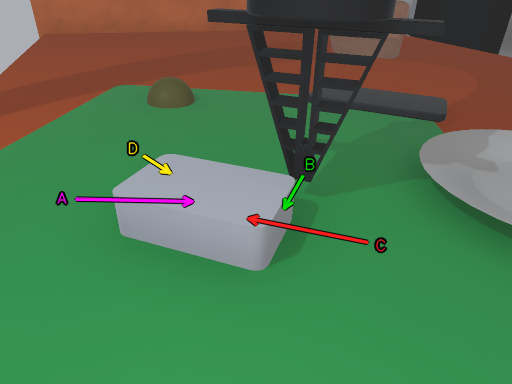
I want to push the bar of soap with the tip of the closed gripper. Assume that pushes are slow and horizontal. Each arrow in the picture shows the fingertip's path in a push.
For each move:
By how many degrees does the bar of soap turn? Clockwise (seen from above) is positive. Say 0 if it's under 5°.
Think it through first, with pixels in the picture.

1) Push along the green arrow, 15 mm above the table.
Center of mass: (208, 204)
Path: (302, 176) to (284, 208)
Looking along the push, its line passes 42 mm left of the center of mass.
Pushing on the left turns it clockwise.
Answer: 21
